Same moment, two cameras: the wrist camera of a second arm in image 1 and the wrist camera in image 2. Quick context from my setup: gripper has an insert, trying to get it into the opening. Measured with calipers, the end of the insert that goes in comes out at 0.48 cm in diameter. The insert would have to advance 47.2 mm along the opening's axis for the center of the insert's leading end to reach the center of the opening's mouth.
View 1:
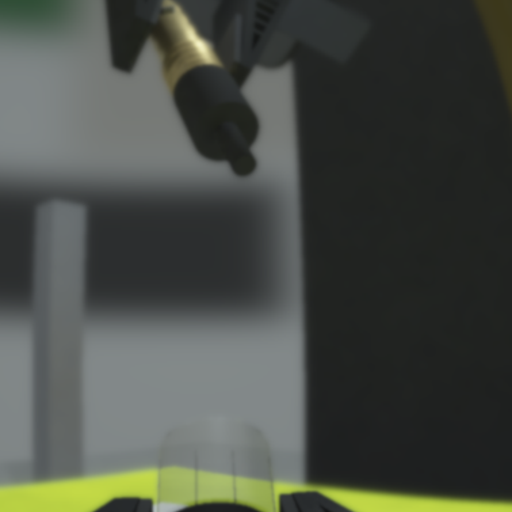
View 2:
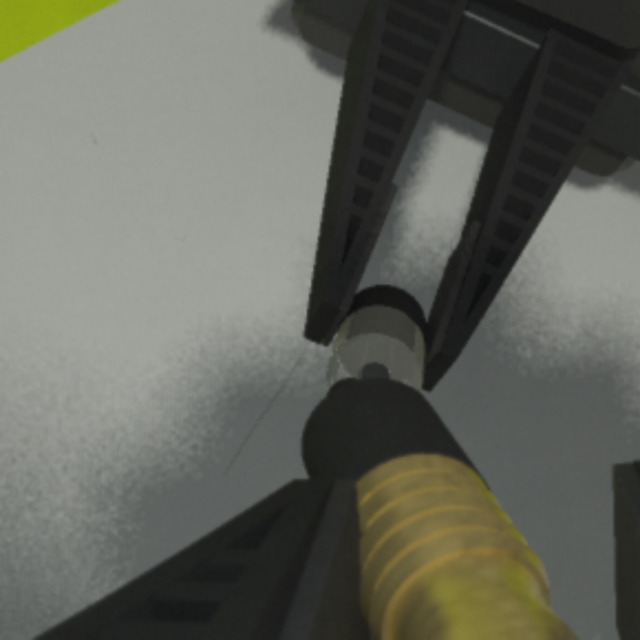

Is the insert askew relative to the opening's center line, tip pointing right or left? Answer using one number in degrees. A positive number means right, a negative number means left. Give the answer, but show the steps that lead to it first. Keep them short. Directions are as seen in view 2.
Tip at (348, 397)
30 mm back along its center line: (421, 537)
If it were straight, that would be at (312, 556)
The difference has a component of 103.4 px right
At about 12.7 px/mm, that's 103.4 / 12.7 = 8.1 mm
Its tail end leans asin(8.1 / 30) = 16° that way, so its tip points left
Answer: -16
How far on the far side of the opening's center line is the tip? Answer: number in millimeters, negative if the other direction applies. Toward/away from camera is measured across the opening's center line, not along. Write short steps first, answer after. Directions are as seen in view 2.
View 2: tip at (348, 397), opening at (374, 378)
View 1: tip at (245, 166), opening at (214, 451)
Let g be the gap along the axis, d the offset away from view 2's camera, and s the offset to the right in view 2
s ≈ -2.8 mm
In view 2 it looks 2.5 mm out along the axis: 0.42 g + 0.91 d + 0.02 s = 2.5
In view 1 it looks 48.4 mm out along the axis: 0.8 g - 0.59 d + 0.14 s = 48.4
Solving: g = 47.0 mm, d = -18.9 mm
Answer: -18.9
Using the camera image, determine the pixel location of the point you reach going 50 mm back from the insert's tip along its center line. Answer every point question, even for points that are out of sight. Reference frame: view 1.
(179, 50)
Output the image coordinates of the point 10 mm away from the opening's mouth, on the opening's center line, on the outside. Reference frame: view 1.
(212, 396)
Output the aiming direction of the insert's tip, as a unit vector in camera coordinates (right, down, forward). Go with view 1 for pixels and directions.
[0.25, 0.67, -0.70]
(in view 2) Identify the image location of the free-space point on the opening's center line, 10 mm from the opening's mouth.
(369, 406)
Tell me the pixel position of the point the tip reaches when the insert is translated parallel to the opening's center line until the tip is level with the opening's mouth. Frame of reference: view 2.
(378, 261)
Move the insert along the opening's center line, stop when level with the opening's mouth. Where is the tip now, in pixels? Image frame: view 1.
(273, 353)
